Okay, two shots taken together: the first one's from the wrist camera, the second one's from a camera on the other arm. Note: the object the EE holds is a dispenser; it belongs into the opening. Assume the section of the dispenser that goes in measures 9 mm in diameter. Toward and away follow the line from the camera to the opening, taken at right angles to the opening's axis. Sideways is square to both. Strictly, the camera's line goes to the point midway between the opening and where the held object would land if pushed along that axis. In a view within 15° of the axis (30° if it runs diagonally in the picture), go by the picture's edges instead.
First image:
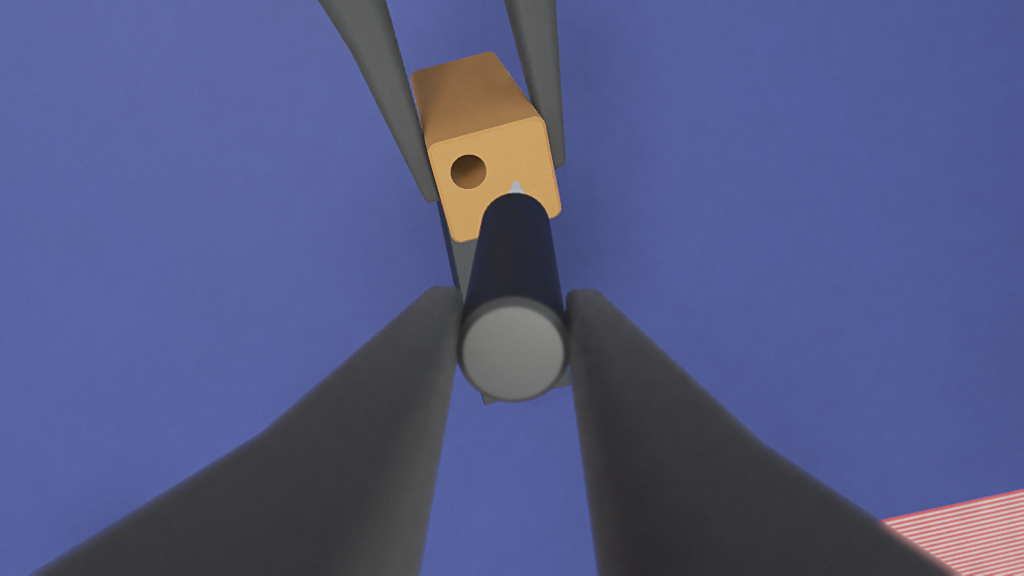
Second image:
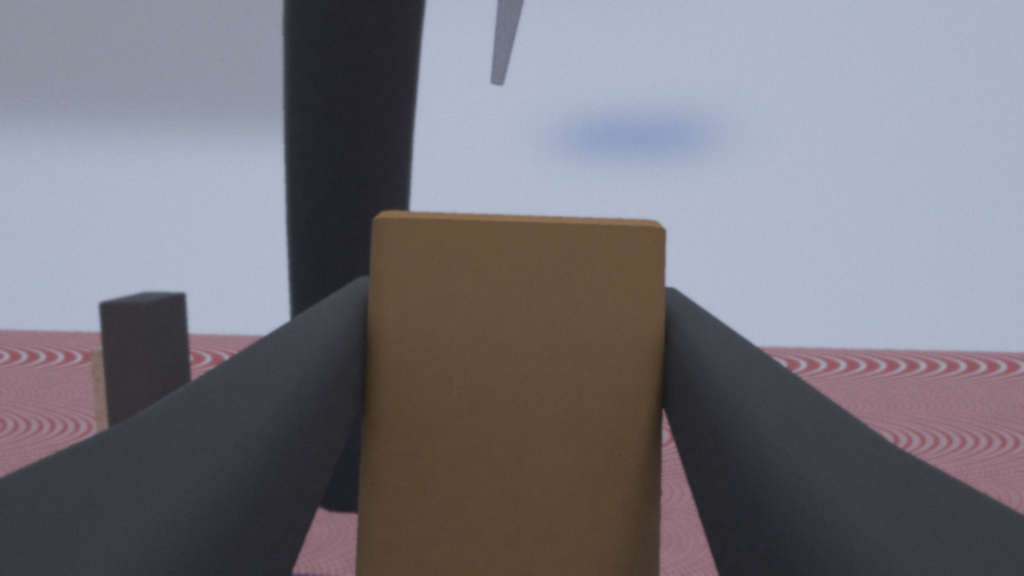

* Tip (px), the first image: [516, 184]
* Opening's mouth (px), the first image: [468, 171]
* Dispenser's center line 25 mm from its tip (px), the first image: [515, 203]
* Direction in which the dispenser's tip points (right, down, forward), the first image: [0.01, -0.32, 0.95]
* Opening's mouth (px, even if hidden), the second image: [577, 230]
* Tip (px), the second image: [496, 84]
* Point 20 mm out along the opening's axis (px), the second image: [581, 80]
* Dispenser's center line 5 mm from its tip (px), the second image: [503, 45]
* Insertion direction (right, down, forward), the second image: [-0.04, 1.00, -0.08]
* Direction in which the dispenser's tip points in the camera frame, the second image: [-0.17, 0.97, 0.15]
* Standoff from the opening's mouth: 19.0 mm
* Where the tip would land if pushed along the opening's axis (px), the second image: [491, 226]
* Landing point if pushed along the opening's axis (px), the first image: [504, 160]
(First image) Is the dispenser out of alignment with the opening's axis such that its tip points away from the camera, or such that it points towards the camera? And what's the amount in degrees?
14° away
